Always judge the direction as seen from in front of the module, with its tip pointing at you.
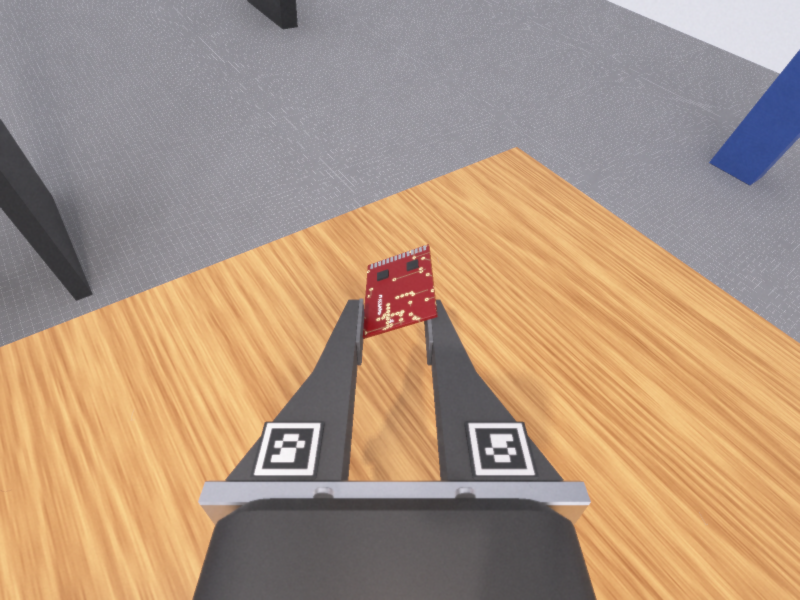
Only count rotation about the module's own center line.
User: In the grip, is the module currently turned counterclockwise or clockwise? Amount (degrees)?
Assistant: 23° clockwise

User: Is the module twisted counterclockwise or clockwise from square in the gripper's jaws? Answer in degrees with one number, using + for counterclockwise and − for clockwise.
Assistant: -23
